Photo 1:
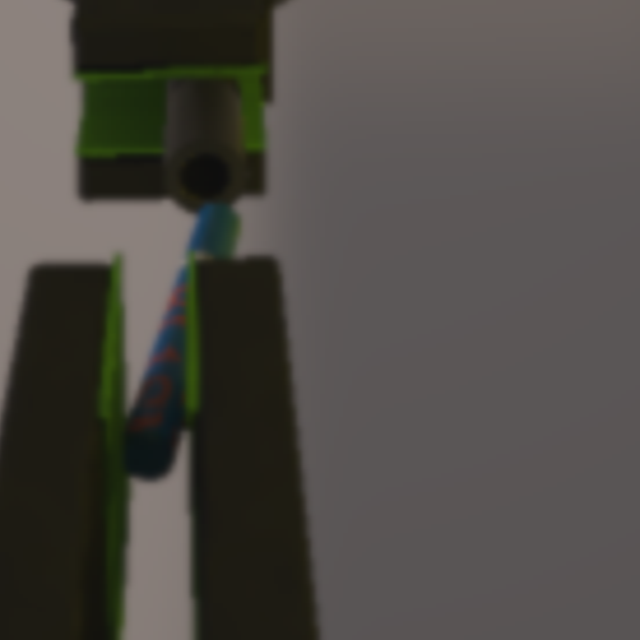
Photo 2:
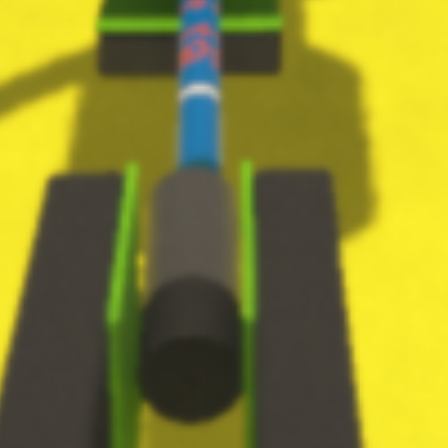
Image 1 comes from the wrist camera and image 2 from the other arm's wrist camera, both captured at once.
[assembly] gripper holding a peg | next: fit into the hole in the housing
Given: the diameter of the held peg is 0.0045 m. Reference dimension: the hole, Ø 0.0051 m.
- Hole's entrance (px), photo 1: (205, 177)
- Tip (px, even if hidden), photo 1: (220, 221)
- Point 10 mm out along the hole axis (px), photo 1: (206, 224)
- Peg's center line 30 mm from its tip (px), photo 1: (162, 405)
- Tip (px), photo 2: (199, 173)
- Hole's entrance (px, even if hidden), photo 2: (192, 208)
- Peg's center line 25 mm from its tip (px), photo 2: (199, 25)
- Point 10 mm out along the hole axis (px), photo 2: (192, 152)
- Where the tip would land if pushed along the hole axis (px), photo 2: (199, 220)
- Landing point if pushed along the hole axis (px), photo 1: (218, 183)

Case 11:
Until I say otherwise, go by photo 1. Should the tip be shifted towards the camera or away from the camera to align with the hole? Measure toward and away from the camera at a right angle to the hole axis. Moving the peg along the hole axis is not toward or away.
Towards

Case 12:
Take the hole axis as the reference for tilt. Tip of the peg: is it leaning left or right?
Right.

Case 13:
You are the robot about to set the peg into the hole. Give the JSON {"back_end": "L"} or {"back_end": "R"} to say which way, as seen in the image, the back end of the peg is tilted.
{"back_end": "L"}

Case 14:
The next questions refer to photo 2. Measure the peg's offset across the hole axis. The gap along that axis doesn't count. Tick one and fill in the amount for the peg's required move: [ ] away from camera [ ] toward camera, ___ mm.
Toward camera, 1.4 mm

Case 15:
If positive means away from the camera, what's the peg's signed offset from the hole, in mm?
+1.4 mm
